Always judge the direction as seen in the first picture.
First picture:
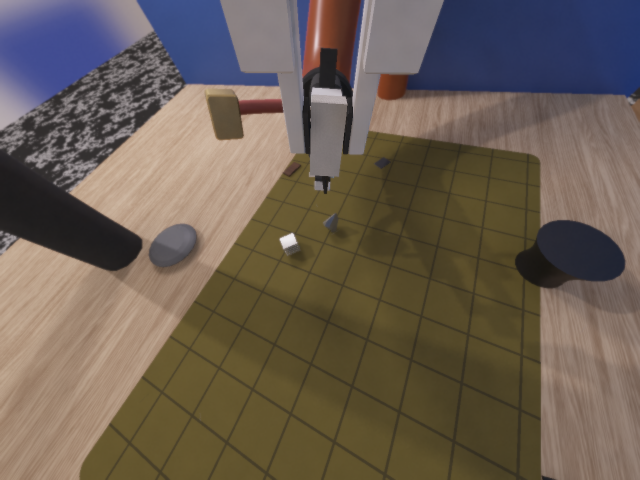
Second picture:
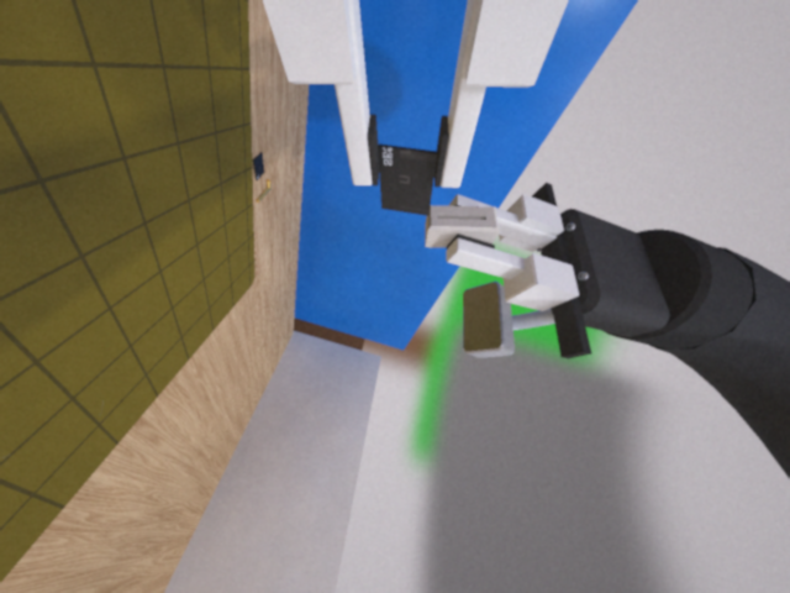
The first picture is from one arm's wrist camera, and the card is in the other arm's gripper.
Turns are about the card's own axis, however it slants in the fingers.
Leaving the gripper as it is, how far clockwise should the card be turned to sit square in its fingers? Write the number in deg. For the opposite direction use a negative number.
10

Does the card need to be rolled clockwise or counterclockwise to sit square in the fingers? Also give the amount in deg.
Clockwise, 10°
